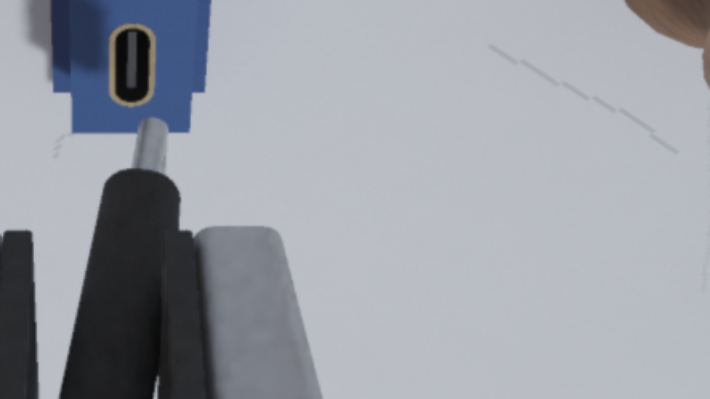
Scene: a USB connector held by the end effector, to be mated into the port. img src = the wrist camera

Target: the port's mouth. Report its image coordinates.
(132, 65)
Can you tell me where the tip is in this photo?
(152, 150)
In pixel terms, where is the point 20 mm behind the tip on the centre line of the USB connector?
(118, 336)
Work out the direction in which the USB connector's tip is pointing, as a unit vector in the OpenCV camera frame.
[0.16, -0.69, 0.70]
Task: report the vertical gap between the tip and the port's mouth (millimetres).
10 mm
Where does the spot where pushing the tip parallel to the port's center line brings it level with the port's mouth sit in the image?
(149, 73)
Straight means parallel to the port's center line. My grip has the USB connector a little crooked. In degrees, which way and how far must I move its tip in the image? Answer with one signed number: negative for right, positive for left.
9.1°
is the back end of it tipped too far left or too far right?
left
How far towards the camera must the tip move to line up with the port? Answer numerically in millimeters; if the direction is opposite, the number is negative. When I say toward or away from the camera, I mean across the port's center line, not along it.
1
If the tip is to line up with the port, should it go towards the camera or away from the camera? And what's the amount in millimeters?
towards, 1 mm
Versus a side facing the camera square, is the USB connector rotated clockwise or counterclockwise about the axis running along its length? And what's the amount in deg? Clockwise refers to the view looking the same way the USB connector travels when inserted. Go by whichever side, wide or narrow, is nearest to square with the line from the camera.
counterclockwise, 5.7°
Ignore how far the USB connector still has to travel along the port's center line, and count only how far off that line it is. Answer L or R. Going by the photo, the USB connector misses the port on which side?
R
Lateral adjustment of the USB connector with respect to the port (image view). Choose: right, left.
Left
